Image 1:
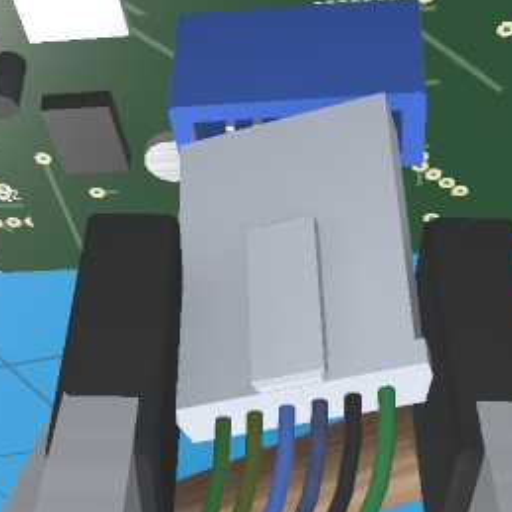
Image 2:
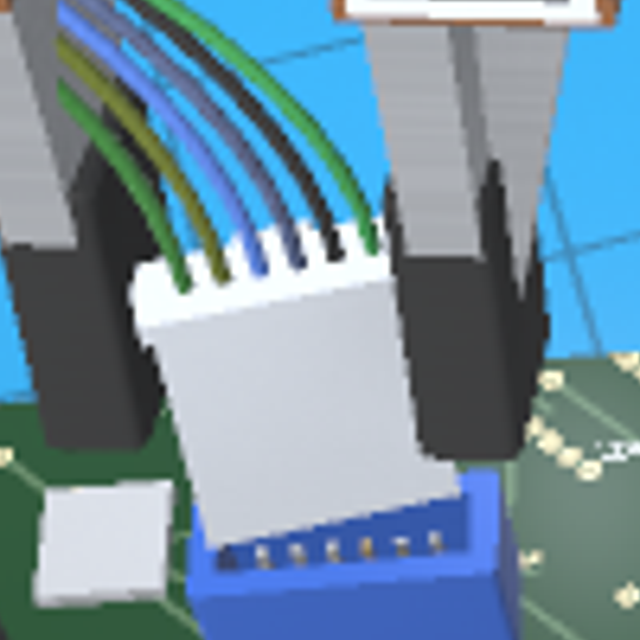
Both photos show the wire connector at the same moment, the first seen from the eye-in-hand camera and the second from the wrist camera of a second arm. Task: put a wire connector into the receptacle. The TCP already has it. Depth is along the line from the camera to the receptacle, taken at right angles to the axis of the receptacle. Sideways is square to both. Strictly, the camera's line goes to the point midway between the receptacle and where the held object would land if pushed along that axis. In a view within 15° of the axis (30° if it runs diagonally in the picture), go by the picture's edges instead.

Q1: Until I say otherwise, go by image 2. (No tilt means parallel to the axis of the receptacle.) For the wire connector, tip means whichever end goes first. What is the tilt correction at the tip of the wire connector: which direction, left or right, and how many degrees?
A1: Right, 3.2°

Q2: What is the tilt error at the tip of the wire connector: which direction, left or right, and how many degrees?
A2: Left, 3.2°

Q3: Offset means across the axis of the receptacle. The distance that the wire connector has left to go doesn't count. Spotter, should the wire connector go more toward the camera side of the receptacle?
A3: Yes

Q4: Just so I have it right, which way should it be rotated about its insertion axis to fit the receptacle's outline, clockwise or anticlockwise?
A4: Clockwise

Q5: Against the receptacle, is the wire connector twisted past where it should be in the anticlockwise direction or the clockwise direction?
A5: anticlockwise

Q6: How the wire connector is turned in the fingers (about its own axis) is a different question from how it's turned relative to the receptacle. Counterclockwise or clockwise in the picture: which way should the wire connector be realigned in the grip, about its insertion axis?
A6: clockwise

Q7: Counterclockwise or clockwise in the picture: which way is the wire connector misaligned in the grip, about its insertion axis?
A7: counterclockwise
